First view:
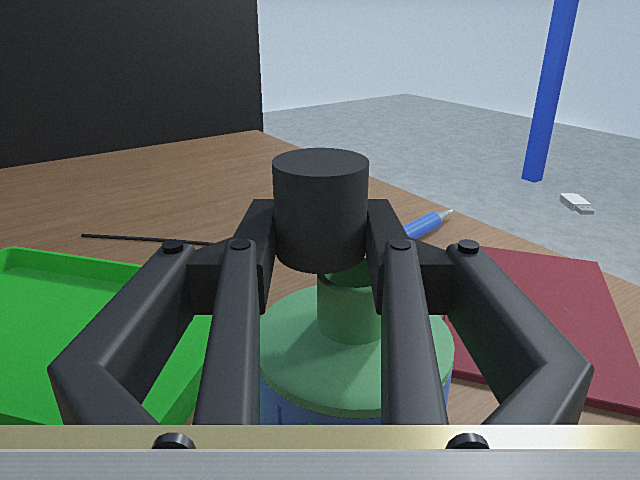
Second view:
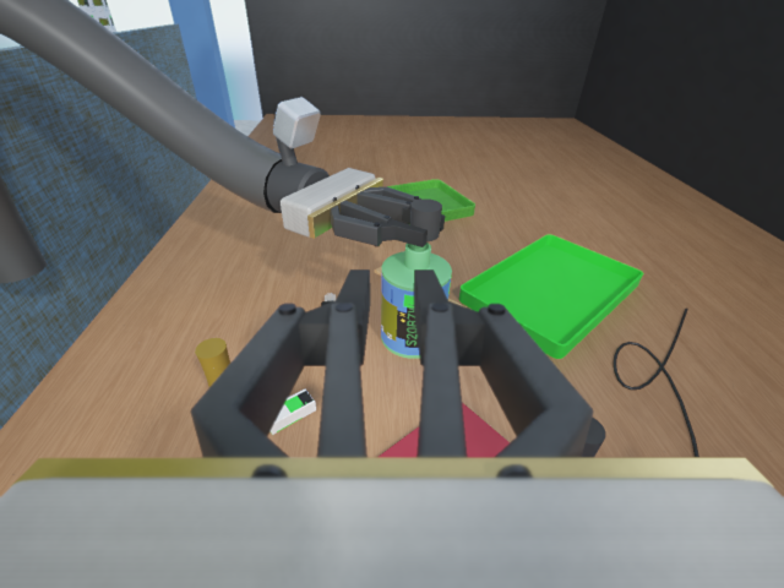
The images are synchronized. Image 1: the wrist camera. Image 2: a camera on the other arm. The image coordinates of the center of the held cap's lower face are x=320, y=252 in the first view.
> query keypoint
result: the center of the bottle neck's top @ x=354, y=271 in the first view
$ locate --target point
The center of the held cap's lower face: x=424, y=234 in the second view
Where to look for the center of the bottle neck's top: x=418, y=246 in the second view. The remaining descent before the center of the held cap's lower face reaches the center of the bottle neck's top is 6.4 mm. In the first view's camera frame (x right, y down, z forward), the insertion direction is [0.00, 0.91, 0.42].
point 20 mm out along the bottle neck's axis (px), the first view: x=356, y=207
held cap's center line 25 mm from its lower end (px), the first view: x=320, y=167
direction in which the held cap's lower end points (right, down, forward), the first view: [0.00, 0.91, 0.42]
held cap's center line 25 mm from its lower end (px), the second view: x=426, y=207
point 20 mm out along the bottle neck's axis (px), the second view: x=419, y=224
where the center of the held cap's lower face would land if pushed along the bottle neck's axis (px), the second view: x=423, y=241
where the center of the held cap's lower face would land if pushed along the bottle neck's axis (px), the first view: x=320, y=271
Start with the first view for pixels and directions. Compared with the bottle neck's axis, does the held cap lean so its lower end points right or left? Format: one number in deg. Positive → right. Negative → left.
0
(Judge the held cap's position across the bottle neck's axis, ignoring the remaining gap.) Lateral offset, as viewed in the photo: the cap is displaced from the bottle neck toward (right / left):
Left
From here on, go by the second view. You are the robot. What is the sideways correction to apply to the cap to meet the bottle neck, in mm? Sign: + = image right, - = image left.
-4.3 mm
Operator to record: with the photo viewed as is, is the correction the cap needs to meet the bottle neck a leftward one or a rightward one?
Leftward
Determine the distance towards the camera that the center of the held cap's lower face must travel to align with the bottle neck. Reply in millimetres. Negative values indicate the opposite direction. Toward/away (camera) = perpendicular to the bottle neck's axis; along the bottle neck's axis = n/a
8.9
